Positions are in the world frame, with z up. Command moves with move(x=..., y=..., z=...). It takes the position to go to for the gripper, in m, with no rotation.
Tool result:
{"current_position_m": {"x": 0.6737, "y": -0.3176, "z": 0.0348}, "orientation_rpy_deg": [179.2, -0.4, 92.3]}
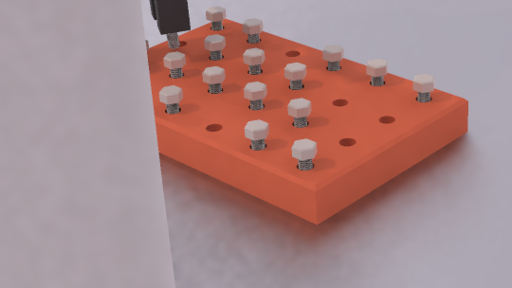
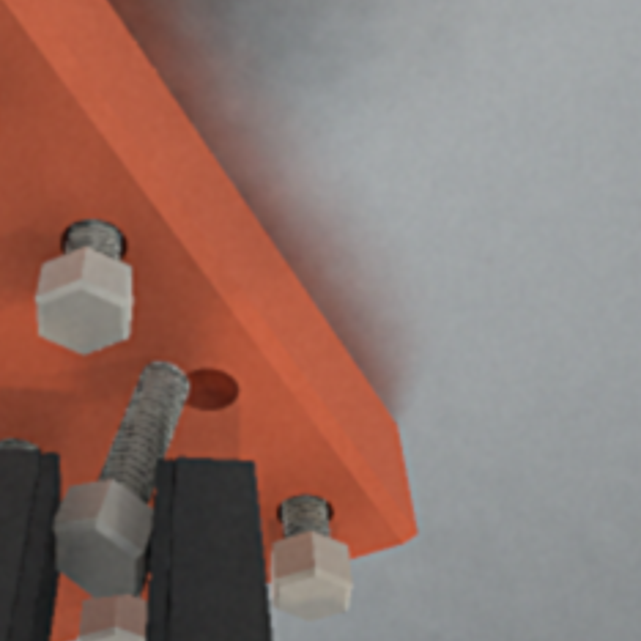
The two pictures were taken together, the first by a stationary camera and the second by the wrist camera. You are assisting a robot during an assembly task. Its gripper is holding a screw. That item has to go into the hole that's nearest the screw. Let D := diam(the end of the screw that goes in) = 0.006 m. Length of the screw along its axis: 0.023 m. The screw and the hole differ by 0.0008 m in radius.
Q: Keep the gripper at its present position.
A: move(x=0.6737, y=-0.3176, z=0.0348)
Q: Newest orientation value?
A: [179.2, -0.4, 92.3]
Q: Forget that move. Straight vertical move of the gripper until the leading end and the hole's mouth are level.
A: move(x=0.6737, y=-0.3176, z=0.0332)
